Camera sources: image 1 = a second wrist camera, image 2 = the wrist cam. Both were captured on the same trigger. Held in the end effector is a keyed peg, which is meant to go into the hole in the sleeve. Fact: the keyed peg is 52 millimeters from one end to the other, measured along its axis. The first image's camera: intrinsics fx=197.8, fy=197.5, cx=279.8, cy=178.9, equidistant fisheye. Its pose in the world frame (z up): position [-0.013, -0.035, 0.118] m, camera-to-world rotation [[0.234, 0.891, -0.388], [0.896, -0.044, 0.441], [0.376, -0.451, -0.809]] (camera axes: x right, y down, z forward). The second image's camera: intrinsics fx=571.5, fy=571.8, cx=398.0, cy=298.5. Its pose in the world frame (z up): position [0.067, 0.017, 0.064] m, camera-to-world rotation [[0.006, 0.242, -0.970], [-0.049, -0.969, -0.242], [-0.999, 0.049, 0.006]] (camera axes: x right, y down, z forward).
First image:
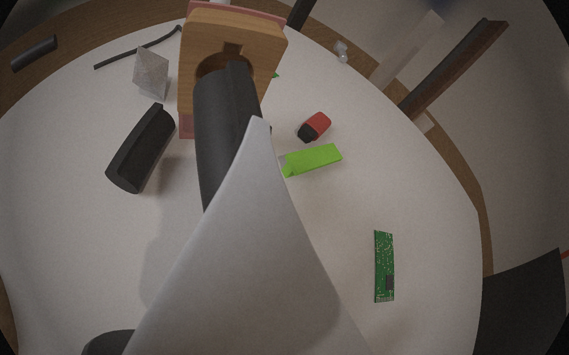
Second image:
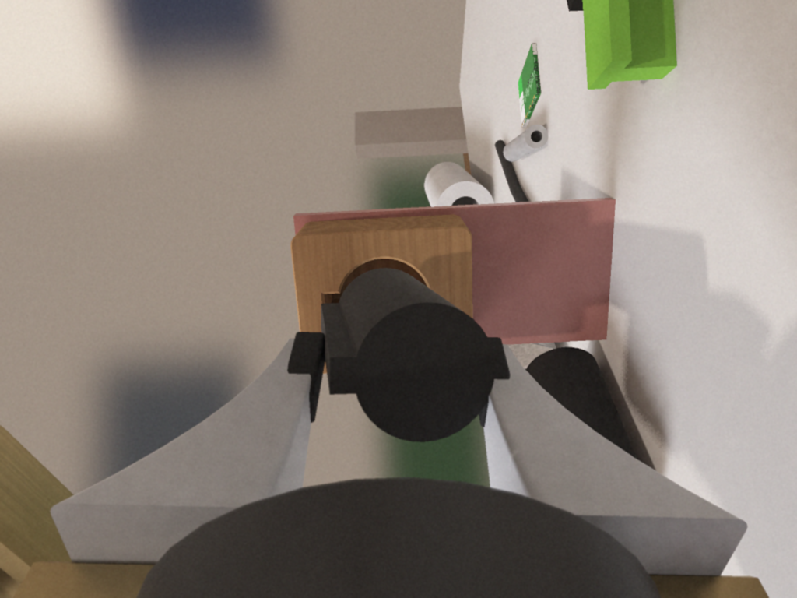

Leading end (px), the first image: (224,91)
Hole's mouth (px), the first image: (224,78)
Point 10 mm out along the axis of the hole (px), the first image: (224,92)
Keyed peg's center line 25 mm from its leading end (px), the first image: (232,148)
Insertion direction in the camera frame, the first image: [-0.18, -0.89, 0.41]
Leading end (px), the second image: (384,315)
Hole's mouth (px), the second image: (384,303)
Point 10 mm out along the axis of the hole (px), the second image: (384,315)
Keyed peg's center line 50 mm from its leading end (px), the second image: (423,370)
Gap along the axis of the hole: 9 mm
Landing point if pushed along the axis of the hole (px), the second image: (385,304)
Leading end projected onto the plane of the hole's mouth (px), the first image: (224,78)
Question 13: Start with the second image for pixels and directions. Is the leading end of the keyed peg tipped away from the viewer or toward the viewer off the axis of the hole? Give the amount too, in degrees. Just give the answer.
Away, 8 degrees
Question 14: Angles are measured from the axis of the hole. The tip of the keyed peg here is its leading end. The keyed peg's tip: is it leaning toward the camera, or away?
away
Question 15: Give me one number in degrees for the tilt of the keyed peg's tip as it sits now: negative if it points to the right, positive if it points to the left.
+8°
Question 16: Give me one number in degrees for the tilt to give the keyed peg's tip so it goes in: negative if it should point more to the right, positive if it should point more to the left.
-8°
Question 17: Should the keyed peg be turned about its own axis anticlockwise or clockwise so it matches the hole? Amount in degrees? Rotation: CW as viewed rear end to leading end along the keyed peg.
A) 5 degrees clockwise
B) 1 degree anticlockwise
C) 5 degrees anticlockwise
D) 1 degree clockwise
C
